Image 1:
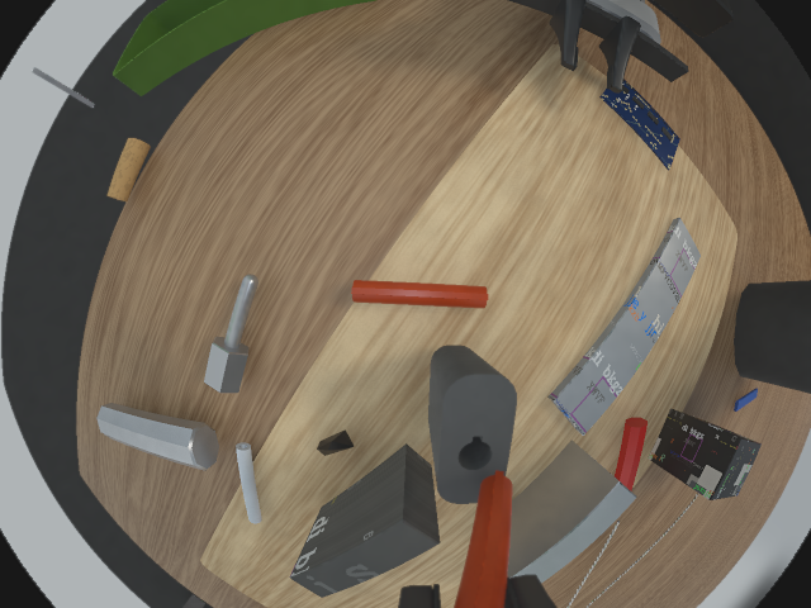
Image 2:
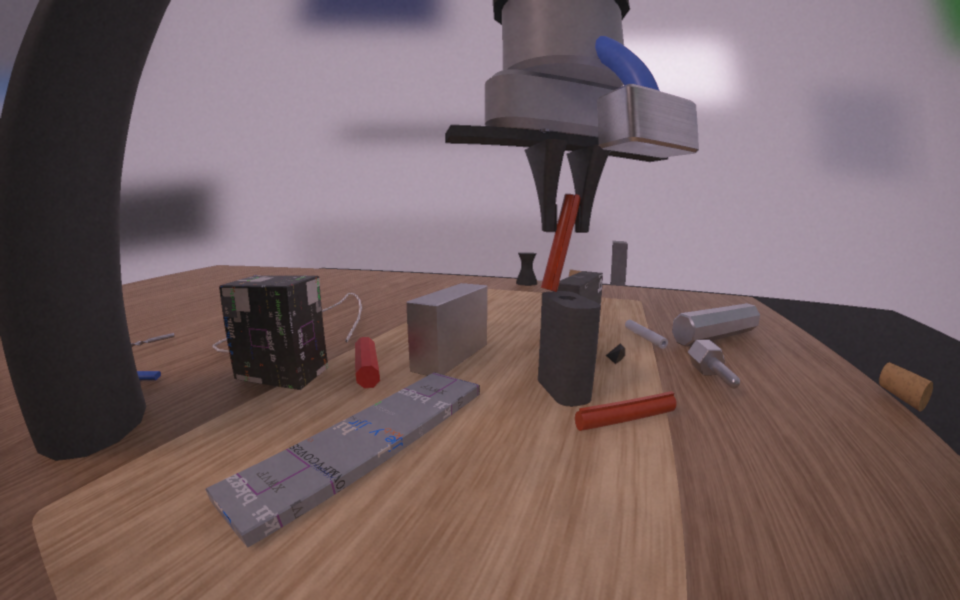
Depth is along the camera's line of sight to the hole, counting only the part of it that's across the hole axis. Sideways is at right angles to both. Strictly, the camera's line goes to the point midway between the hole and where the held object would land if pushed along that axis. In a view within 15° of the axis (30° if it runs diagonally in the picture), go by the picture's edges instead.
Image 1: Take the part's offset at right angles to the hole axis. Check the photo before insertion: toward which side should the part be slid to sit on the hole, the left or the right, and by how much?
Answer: The left, 2 mm

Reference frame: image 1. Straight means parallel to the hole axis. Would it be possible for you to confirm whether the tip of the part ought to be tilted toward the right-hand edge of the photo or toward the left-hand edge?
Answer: It ought to be tilted toward the left-hand edge.

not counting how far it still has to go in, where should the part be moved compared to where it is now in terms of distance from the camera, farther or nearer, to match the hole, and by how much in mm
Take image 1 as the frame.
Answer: nearer, 11 mm
